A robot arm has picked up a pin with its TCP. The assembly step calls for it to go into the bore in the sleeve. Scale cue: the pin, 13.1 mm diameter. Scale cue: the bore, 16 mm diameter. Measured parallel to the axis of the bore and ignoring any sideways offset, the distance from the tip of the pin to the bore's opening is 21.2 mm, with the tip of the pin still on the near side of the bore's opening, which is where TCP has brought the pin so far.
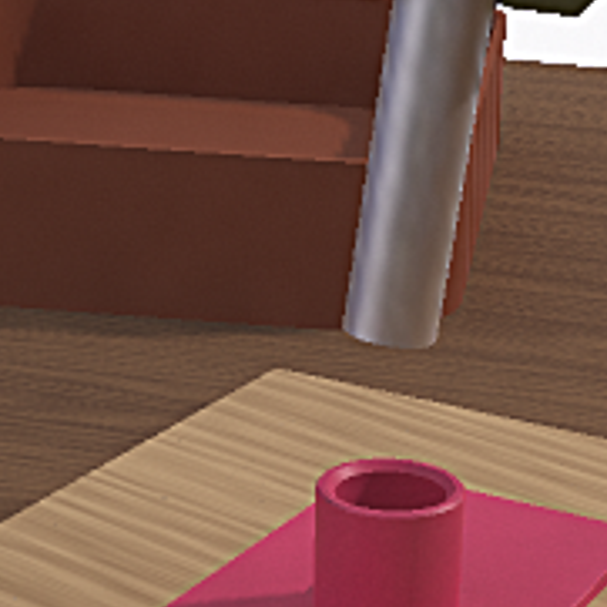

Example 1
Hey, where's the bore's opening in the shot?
(390, 485)
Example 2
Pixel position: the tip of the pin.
(389, 332)
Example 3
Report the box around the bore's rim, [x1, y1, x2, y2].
[334, 464, 447, 507]
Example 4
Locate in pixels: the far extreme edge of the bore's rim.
(391, 464)
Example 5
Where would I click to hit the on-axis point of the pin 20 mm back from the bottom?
(412, 191)
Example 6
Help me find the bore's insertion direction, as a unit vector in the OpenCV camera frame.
[-0.05, 0.90, 0.43]
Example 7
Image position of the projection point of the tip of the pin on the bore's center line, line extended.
(396, 342)
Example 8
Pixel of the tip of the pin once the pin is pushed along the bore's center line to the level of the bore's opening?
(383, 473)
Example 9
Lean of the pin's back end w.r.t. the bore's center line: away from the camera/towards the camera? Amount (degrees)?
2° away
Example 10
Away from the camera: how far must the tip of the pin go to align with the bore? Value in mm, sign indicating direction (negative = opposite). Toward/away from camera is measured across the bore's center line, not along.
-4.2
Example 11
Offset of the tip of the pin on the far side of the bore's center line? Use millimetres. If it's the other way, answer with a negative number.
+4.2
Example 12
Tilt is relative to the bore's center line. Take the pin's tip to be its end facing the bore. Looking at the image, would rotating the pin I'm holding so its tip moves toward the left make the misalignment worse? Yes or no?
Yes
